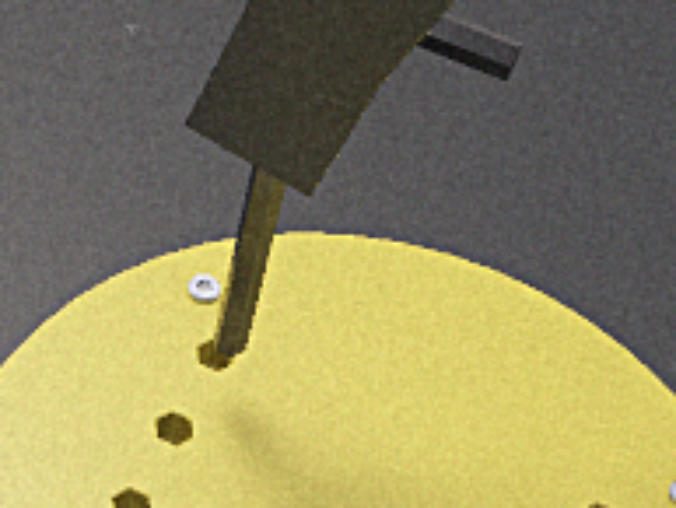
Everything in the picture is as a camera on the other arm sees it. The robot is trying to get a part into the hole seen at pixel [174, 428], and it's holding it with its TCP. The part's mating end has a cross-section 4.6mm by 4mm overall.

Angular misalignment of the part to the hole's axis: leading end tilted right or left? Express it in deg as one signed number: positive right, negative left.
0.0

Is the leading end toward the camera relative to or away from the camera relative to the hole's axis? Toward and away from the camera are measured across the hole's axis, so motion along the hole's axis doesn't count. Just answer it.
Away

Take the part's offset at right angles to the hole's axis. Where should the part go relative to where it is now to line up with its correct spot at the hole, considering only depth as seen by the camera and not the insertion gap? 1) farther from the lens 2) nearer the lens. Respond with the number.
2

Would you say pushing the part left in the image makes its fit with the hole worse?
No

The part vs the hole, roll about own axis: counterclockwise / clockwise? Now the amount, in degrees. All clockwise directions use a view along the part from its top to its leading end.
Can't tell exactly from this view: probably between 20.0° clockwise and 9.0° counterclockwise. I'd look again from closer, or from another side.

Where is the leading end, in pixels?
(229, 345)

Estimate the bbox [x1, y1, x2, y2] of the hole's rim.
[156, 412, 193, 444]

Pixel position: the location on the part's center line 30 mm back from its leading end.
(263, 198)

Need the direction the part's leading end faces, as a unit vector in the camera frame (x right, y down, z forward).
[-0.09, 0.61, 0.79]

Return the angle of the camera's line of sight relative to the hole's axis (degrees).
35.3°

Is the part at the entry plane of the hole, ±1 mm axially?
No

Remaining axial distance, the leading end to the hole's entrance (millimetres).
10.2 mm

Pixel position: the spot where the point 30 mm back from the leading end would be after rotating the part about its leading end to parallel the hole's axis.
(263, 198)

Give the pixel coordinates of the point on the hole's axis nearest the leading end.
(184, 383)

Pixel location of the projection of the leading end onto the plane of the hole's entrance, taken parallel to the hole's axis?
(219, 390)
